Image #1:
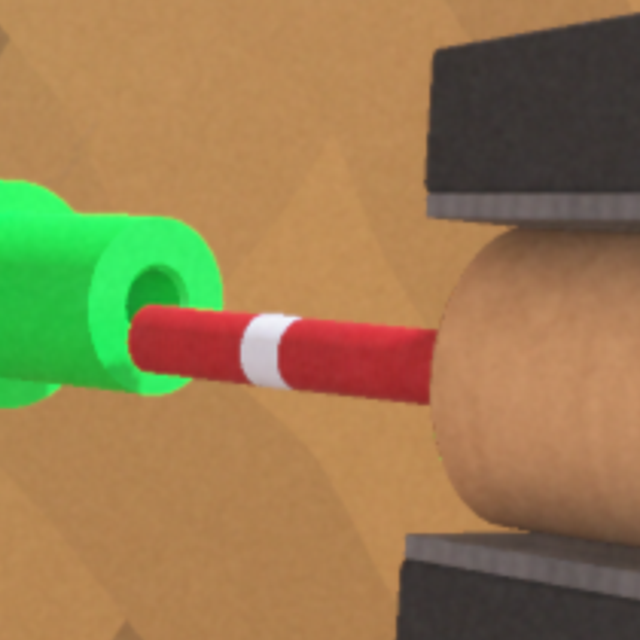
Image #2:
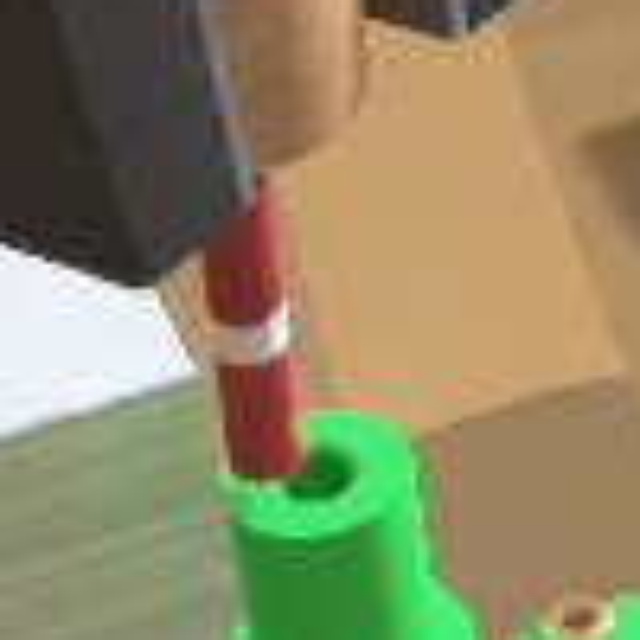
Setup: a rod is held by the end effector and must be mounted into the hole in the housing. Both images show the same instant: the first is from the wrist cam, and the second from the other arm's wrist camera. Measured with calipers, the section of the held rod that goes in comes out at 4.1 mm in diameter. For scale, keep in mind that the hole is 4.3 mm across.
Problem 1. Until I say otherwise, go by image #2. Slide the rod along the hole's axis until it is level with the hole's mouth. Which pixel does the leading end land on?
(268, 482)
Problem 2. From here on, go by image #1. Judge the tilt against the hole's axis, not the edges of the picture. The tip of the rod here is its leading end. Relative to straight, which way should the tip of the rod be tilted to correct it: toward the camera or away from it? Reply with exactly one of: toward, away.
away
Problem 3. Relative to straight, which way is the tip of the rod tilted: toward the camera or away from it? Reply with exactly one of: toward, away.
toward
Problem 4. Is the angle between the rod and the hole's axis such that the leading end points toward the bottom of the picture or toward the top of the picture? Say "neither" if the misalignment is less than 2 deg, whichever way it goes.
neither
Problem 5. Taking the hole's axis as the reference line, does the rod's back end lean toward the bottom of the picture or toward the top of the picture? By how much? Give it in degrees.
0 deg
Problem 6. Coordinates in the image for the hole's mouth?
(157, 306)
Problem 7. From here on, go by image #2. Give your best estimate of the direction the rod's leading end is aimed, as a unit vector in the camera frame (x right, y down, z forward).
[-0.03, 0.78, 0.62]
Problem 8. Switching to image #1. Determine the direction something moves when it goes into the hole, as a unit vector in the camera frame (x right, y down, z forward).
[-0.70, -0.05, 0.71]
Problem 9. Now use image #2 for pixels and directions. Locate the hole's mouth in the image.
(315, 472)
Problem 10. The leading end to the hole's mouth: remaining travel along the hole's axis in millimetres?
1.7 mm
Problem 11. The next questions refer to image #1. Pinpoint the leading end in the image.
(151, 339)
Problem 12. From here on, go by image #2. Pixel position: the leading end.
(264, 459)
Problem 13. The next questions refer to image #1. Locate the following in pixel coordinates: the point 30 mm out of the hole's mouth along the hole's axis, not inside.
(545, 335)
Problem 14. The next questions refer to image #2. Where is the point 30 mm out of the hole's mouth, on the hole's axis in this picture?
(235, 36)
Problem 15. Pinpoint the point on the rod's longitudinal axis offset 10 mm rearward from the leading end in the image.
(247, 327)
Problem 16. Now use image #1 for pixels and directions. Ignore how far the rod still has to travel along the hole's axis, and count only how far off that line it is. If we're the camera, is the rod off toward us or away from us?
toward us
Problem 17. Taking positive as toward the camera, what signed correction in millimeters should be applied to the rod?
-1.7 mm
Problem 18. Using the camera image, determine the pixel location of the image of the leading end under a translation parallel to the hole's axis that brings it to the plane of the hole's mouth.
(132, 337)
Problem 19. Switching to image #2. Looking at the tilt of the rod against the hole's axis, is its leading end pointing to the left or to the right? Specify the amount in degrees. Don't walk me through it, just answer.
3 deg left
